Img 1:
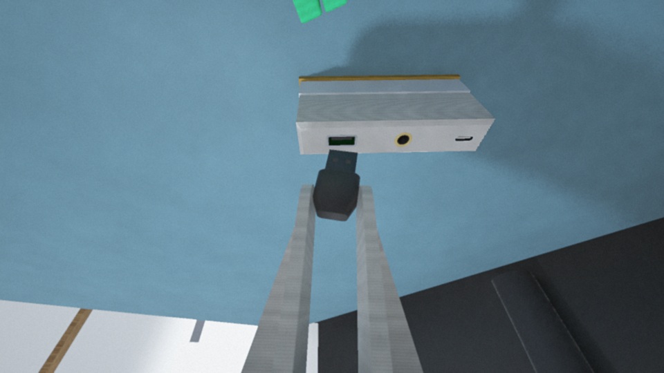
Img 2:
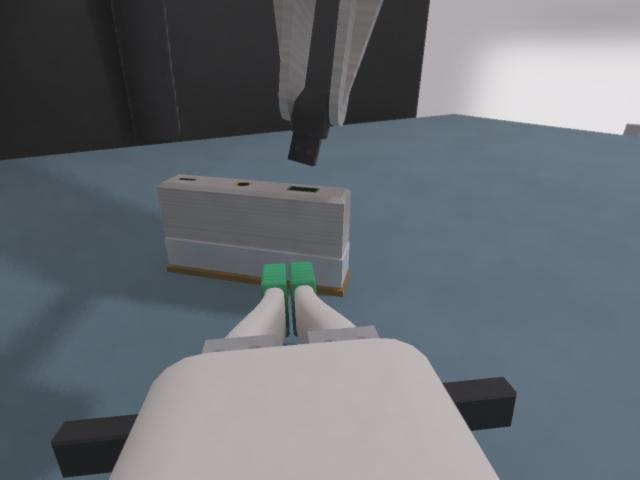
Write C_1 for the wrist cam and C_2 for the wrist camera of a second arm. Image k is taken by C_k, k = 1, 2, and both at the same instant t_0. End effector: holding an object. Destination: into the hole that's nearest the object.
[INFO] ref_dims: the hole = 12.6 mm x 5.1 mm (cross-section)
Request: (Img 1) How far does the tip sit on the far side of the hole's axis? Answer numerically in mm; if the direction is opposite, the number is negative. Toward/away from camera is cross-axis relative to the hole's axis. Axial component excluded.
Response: -2.8
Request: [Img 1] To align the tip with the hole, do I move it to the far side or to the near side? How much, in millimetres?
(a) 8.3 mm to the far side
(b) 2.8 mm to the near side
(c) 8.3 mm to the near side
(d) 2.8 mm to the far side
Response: d
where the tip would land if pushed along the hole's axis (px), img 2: (301, 191)
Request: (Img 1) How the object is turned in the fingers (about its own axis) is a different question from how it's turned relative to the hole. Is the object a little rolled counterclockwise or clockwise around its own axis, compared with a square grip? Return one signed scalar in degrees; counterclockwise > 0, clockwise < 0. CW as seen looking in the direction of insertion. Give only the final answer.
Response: 0.3
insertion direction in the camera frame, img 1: [-0.03, -0.74, 0.67]
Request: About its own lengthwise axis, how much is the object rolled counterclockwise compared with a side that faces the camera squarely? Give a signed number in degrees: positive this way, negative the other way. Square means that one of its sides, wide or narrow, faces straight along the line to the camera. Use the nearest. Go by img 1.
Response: 5.2
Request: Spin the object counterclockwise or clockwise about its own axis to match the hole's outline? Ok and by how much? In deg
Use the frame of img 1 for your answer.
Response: 0.0 degrees
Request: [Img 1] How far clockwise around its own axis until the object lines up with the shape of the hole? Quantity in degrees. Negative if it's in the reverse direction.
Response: 0.0
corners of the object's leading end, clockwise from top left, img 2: (287, 159), (290, 158), (315, 165), (313, 166)
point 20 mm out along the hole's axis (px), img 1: (344, 170)
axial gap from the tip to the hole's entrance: 12.9 mm
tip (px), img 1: (343, 154)
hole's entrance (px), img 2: (303, 189)
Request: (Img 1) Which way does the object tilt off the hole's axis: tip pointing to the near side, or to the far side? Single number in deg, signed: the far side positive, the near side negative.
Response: -6.8
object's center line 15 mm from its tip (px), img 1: (338, 182)
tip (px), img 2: (301, 162)
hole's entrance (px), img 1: (341, 141)
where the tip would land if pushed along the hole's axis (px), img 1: (341, 136)
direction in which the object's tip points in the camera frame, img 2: [-0.24, 0.91, 0.33]
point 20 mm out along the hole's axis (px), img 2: (303, 144)
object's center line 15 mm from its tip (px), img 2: (309, 127)
